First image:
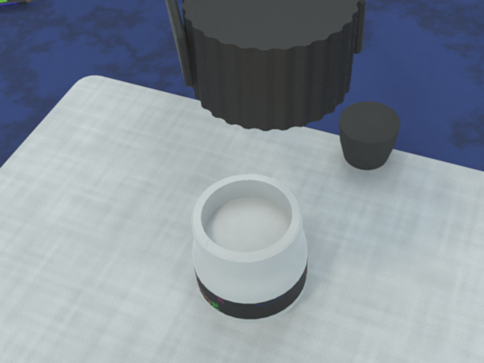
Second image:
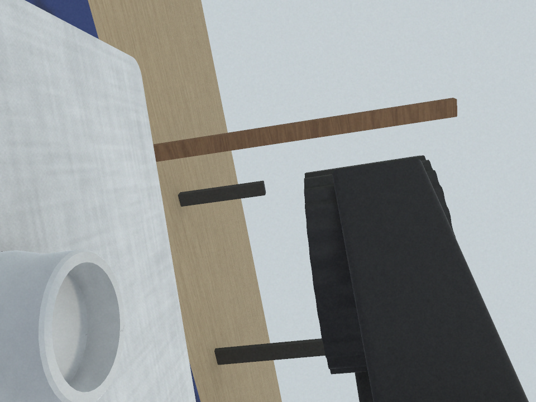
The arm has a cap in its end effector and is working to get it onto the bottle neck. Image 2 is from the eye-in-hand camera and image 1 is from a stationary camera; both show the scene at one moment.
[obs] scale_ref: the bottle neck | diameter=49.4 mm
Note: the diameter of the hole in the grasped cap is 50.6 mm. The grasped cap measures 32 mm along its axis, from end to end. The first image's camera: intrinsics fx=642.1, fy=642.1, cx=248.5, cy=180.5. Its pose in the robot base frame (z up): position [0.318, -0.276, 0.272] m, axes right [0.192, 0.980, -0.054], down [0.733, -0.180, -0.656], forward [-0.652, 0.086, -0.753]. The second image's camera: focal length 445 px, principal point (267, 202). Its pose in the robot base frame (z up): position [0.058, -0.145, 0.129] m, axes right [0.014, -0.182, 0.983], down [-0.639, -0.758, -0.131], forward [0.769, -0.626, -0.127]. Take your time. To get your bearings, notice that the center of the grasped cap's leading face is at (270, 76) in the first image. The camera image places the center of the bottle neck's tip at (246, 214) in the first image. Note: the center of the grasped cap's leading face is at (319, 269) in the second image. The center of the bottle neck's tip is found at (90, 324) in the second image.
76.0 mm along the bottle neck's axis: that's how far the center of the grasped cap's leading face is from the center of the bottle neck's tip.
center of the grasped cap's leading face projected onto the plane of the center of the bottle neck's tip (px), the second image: (73, 297)

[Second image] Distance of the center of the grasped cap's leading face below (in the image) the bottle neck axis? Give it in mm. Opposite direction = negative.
-9.0

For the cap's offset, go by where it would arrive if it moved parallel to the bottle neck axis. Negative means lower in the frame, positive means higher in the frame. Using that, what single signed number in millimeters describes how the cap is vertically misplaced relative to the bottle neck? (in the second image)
+9.0 mm
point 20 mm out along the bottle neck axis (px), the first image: (243, 184)

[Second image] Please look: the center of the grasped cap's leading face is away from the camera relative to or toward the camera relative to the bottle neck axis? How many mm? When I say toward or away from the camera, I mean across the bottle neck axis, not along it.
toward, 9.4 mm

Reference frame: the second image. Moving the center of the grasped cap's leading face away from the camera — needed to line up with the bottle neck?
yes
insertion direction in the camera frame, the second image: [-0.98, 0.13, 0.13]

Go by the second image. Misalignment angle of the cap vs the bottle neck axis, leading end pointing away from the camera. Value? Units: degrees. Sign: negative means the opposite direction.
2

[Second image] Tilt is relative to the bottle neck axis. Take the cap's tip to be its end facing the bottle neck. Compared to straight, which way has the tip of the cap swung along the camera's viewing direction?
Away from the camera
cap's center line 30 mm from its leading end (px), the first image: (270, 1)
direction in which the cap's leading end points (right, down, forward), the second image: [-0.98, 0.14, 0.16]
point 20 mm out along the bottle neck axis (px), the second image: (149, 318)
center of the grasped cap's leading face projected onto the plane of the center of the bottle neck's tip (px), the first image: (275, 210)
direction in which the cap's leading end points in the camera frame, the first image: [0.03, 0.68, 0.73]

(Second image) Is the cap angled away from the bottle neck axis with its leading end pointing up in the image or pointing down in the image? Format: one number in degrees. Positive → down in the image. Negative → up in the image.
0
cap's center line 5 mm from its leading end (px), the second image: (337, 267)
